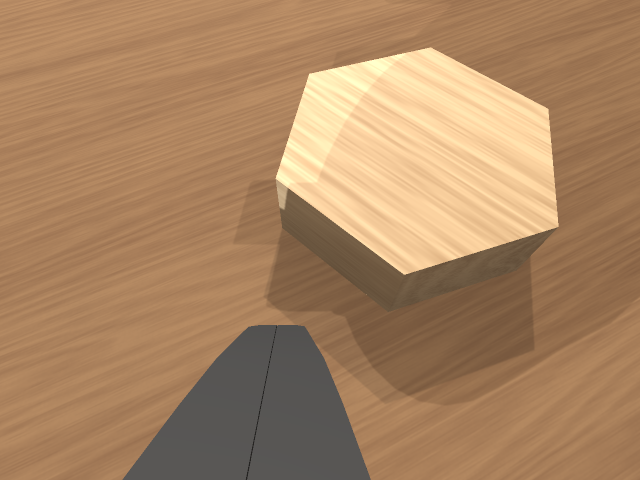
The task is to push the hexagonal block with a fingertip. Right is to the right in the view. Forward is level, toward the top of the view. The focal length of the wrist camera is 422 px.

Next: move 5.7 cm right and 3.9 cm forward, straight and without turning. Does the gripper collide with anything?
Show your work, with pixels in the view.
Path of the gripper's tip: [277, 330] to [464, 207]
Height above the table: 1.1 cm to 1.1 cm
After 2.4 cm, a finger hits the hexagonal block at [376, 278].
Answer: Yes
